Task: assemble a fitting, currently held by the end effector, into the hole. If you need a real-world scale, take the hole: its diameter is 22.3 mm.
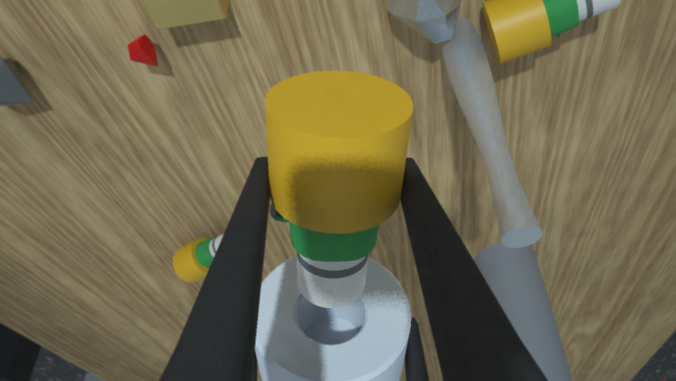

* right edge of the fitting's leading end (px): (363, 283)
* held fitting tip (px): (331, 283)

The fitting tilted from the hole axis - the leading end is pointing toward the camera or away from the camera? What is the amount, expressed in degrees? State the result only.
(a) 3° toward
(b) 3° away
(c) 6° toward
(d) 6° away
c
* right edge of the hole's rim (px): (365, 311)
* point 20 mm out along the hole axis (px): (330, 272)
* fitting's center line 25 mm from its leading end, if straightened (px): (330, 228)
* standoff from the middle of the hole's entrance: 0.0087 m
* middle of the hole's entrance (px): (330, 311)
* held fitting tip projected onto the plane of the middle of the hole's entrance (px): (331, 299)

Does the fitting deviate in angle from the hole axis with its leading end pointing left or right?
left

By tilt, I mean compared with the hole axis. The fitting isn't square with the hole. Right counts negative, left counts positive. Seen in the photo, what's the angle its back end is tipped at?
-2°
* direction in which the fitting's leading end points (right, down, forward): [-0.02, 0.81, 0.59]

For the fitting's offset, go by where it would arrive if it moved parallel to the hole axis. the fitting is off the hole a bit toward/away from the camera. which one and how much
away, 4.5 mm

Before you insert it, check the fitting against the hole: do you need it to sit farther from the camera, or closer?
Closer
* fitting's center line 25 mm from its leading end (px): (333, 222)
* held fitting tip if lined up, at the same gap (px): (330, 295)
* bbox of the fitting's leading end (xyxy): [299, 260, 363, 308]
